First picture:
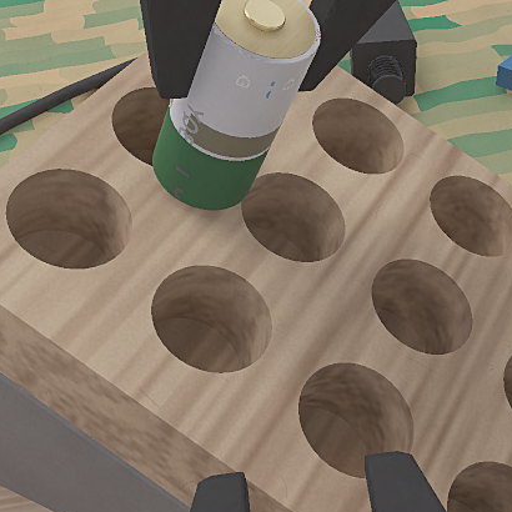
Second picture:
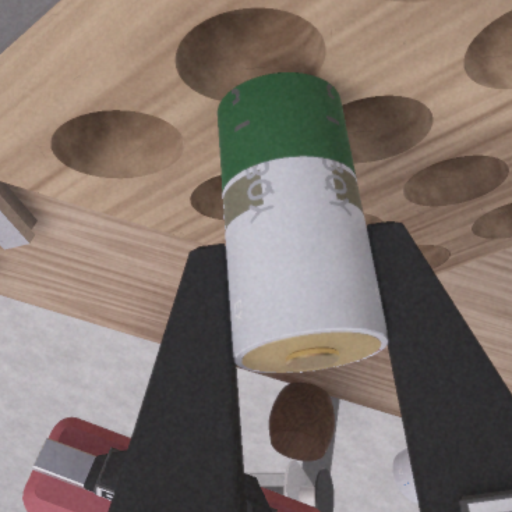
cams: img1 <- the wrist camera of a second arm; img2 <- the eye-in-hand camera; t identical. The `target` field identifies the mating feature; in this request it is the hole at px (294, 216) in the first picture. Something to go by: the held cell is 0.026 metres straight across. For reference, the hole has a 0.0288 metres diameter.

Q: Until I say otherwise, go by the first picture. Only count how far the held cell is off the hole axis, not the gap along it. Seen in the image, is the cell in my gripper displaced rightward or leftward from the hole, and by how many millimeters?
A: Leftward, 26 mm
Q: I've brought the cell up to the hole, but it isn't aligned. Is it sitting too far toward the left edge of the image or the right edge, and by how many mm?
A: The left edge, 26 mm
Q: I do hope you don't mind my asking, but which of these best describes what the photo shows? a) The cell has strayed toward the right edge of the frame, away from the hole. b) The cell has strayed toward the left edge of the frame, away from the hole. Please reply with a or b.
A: b
